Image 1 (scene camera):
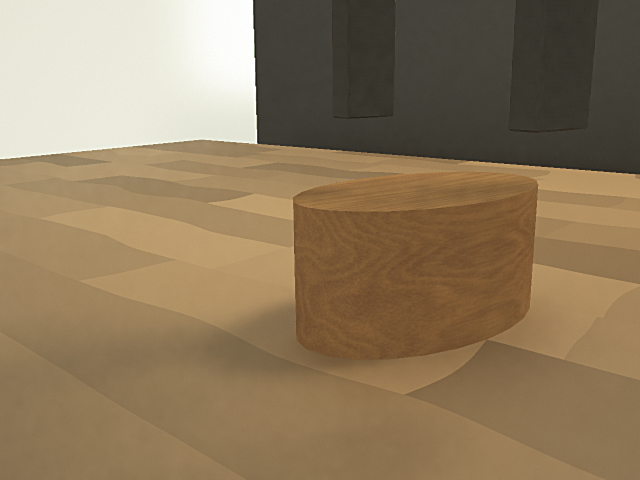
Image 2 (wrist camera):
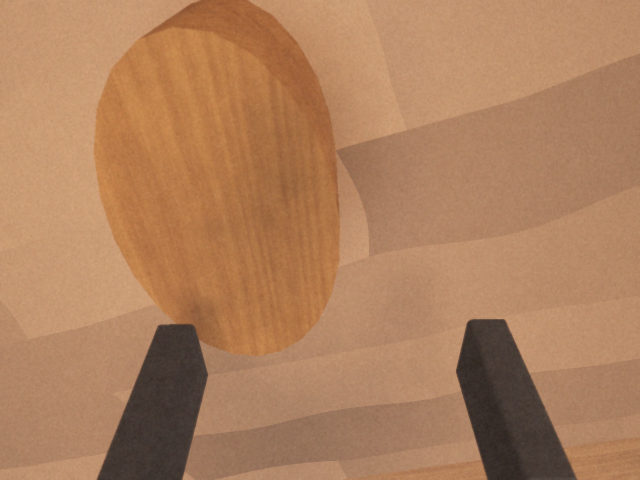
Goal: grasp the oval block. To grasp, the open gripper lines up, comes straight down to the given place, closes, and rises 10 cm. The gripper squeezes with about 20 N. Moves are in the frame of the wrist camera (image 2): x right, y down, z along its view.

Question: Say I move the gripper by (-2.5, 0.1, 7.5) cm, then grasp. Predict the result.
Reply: The fingers miss it, and close on air.
